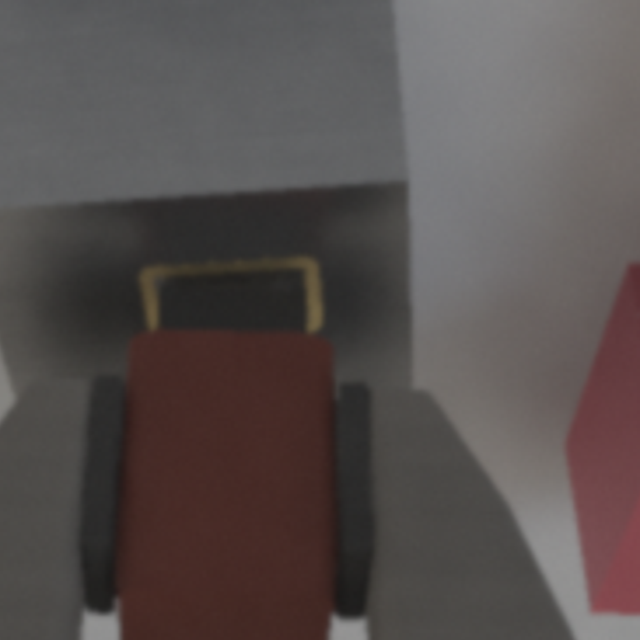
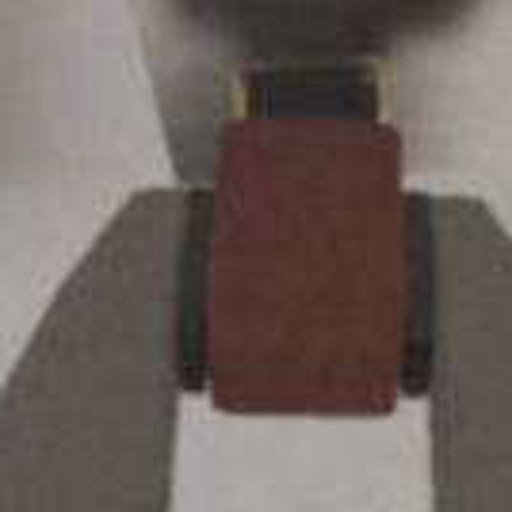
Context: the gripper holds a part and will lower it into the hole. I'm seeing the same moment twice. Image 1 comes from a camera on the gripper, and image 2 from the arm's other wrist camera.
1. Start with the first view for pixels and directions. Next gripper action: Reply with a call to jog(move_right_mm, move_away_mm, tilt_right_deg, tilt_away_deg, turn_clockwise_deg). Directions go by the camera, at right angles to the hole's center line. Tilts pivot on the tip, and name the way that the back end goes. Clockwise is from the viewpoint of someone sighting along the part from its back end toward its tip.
jog(0.0, 0.0, 1, 0, -7)
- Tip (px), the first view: (232, 312)
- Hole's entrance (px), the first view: (232, 299)
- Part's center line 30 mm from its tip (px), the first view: (225, 623)
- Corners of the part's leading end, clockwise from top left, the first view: (159, 284), (306, 288), (303, 339), (160, 336)
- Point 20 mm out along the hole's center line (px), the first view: (230, 493)
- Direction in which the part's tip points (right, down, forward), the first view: [0.01, -0.79, 0.62]
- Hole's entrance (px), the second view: (311, 93)
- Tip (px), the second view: (311, 105)
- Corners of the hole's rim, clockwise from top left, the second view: (240, 71), (376, 64), (381, 115), (249, 121)
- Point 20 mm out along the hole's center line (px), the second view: (305, 265)
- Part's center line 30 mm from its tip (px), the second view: (304, 380)
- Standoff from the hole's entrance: 1.5 mm
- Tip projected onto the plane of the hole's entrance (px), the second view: (311, 93)
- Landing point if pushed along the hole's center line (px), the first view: (232, 299)
